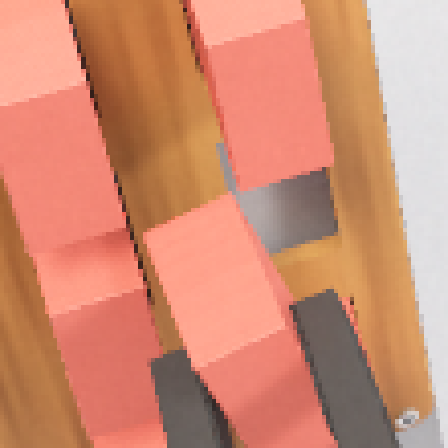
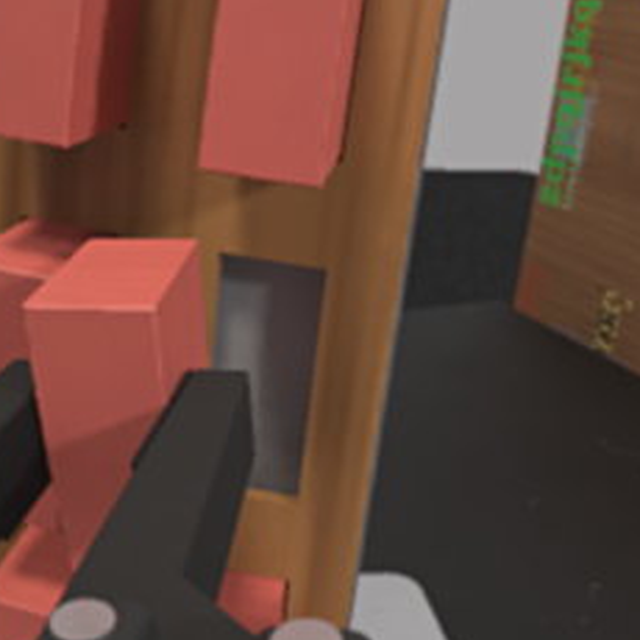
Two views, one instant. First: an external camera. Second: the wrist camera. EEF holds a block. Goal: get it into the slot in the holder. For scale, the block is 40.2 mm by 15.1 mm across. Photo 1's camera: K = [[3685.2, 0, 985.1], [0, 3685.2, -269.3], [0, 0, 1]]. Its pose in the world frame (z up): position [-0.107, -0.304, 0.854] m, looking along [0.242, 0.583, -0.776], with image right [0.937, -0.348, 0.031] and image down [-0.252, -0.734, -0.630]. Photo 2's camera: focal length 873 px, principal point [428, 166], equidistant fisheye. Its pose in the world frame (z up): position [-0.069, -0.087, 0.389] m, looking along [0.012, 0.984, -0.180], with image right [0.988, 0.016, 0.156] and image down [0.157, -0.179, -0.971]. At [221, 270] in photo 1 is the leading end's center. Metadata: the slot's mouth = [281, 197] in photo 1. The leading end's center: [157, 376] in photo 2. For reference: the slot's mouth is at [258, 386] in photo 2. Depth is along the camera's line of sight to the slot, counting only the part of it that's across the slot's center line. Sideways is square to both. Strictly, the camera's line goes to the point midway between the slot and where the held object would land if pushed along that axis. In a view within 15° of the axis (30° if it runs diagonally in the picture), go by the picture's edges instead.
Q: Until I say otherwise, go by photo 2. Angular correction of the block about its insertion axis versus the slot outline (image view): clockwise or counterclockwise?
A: clockwise

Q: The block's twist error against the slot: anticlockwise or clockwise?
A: The twist error is anticlockwise.

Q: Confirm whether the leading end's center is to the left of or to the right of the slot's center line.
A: left

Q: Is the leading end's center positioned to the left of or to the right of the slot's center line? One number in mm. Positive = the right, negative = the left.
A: -14

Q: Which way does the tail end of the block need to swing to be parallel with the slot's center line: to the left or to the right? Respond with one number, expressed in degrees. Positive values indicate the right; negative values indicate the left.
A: -4

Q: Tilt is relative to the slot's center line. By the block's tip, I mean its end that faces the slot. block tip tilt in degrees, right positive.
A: -4

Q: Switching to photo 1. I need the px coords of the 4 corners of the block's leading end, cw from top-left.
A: [141, 233], [230, 191], [297, 305], [213, 345]

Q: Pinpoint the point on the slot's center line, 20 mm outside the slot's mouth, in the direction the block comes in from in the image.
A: [312, 296]

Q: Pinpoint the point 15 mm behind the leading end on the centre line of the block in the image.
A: [251, 344]

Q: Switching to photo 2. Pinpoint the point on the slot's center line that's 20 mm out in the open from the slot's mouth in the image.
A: [232, 448]

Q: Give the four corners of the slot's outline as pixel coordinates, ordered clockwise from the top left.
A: [218, 251], [327, 269], [298, 506], [200, 488]

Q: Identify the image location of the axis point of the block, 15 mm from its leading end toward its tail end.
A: [133, 425]

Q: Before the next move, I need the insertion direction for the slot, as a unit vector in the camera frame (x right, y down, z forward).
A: [0.00, -0.18, 0.98]

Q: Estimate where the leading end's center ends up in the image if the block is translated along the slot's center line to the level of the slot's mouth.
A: [182, 340]

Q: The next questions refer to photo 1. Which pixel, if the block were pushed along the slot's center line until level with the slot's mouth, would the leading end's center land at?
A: [201, 202]
